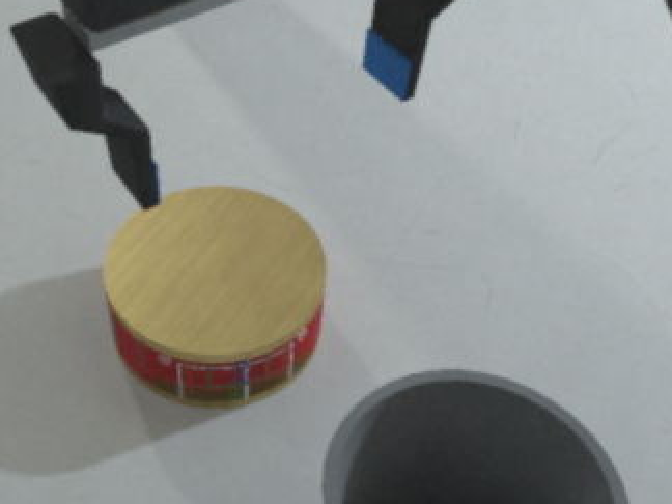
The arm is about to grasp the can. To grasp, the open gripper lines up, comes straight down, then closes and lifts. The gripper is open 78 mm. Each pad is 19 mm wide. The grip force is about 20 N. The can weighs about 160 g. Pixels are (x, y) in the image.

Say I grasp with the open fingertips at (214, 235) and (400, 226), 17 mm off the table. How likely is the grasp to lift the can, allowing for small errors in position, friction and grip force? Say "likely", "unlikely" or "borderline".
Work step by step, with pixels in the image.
Way in: a finger hits the can at (213, 223).
Answer: unlikely
